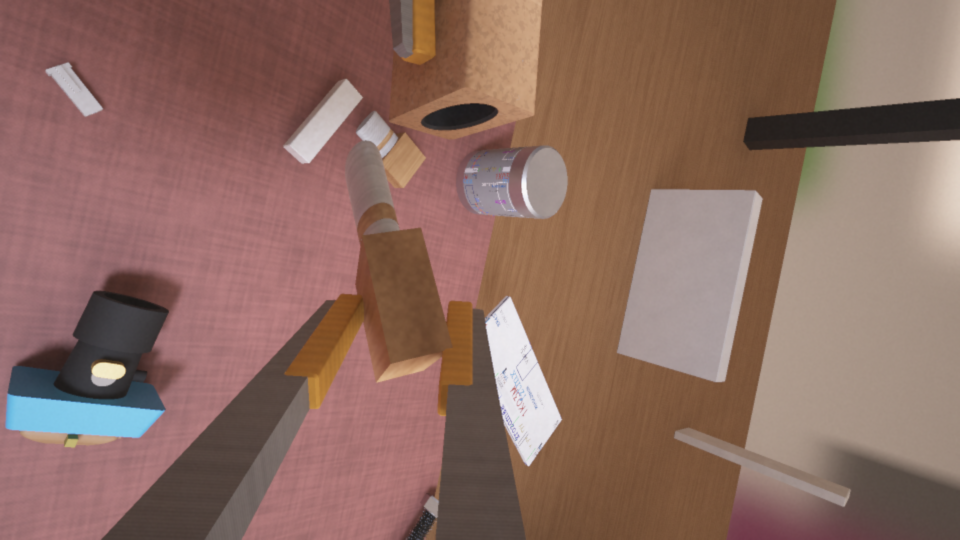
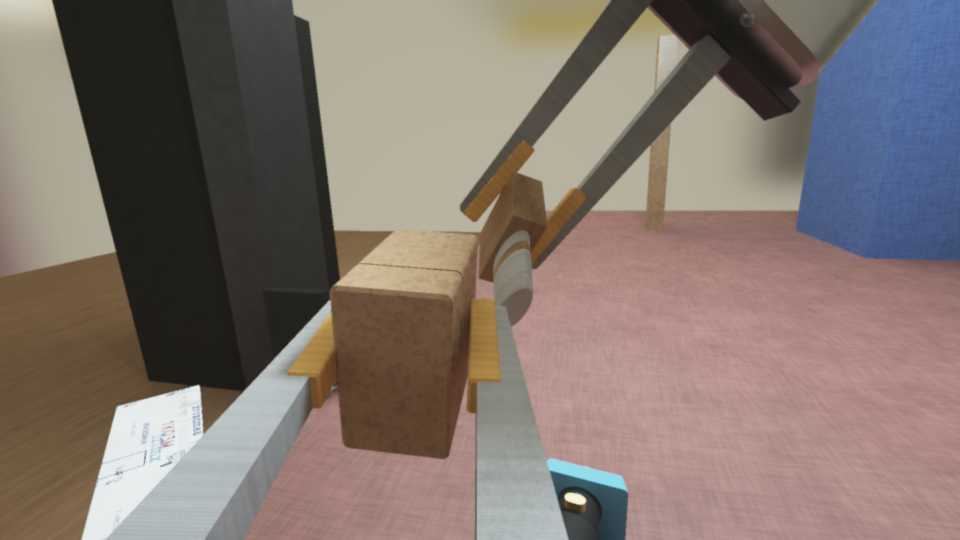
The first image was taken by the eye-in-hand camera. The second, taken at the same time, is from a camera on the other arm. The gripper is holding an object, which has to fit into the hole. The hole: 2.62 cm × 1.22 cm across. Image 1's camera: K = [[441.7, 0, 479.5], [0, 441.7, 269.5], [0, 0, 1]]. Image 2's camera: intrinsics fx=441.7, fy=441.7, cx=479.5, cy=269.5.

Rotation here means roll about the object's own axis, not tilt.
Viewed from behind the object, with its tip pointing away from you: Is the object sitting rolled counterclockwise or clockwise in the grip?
Clockwise
